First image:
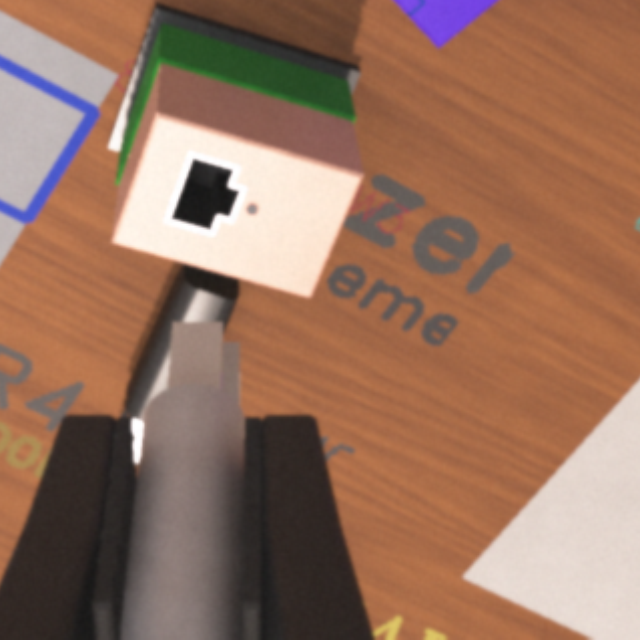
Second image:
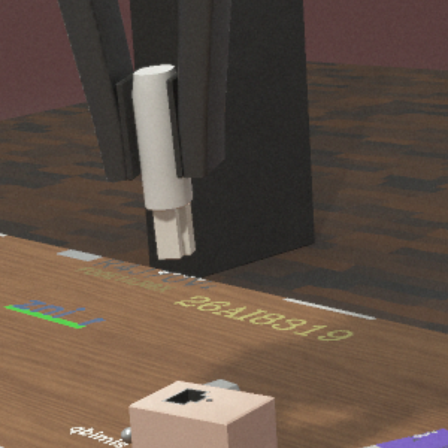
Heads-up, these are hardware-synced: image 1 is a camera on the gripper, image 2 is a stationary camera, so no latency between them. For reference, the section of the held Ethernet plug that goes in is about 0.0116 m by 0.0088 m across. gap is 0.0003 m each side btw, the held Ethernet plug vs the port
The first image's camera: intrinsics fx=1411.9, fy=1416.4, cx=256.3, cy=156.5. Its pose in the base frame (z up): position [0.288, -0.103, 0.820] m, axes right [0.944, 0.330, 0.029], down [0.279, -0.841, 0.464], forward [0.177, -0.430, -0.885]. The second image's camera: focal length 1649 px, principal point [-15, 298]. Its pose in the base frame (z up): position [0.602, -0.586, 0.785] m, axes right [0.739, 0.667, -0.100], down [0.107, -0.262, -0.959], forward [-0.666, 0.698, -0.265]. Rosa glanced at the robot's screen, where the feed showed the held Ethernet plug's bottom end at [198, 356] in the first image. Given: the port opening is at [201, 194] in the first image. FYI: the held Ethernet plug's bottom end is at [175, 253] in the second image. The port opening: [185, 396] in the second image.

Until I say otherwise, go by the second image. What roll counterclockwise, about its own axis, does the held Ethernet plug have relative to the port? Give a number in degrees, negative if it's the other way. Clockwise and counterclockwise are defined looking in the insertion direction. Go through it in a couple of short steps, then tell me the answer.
Across its tip, its midline runs from [160, 253] to [189, 253]
Matched to the port, that would run from [162, 252] to [187, 254]
So it's rolled about 19° counterclockwise
Final answer: 19

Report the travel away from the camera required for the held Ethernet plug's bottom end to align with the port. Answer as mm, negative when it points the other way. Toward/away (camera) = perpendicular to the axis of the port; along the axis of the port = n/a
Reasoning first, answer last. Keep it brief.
The second image: tip at [175, 253], port at [185, 396]
The first image: tip at [198, 356], port at [201, 194]
Let g be the gap along the axis, d the offset away from the second image's camera, and s the offset to the right in the second image
s ≈ -0.2 mm
In the second image it looks 41.9 mm out along the axis: 0.94 g + 0.33 d = 41.9
In the first image it looks 21.6 mm out along the axis: 0.49 g - 0.83 d - 0.29 s = 21.6
Solving: g = 44.5 mm, d = 0.3 mm
Final answer: -0.3

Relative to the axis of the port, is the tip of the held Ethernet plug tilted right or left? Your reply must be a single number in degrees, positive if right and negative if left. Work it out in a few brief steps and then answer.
Tip at [175, 253]
50 mm back along its center line: [155, 85]
If it were straight, that would be at [162, 83]
The difference has a component of 7.1 px left
At about 3.55 px/mm, that's 7.1 / 3.55 = 2.0 mm
Its rear end leans asin(2.0 / 50) = 2° that way, so its tip points right
Final answer: 2

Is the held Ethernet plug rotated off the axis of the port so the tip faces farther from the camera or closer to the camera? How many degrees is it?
2° farther

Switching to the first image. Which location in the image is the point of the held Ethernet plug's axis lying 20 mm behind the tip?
[192, 459]

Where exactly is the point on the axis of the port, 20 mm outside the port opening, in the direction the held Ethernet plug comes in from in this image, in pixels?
[201, 260]

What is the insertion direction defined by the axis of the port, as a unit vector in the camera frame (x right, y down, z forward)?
[-0.03, -0.46, 0.89]

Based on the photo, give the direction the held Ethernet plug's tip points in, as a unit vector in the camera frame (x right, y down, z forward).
[0.00, -0.50, 0.87]

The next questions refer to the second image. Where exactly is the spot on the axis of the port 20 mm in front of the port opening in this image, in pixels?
[181, 332]

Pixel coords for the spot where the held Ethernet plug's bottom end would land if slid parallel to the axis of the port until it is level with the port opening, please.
[185, 396]

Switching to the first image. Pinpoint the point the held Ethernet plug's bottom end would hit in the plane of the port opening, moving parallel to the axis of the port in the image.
[200, 194]

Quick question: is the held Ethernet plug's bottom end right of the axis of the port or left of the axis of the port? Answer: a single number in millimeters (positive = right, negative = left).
-0.2

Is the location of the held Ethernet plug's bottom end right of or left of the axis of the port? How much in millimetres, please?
0.2 mm left

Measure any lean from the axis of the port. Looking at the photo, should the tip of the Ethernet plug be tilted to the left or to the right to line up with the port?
To the left.

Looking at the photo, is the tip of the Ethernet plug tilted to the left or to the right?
To the right.
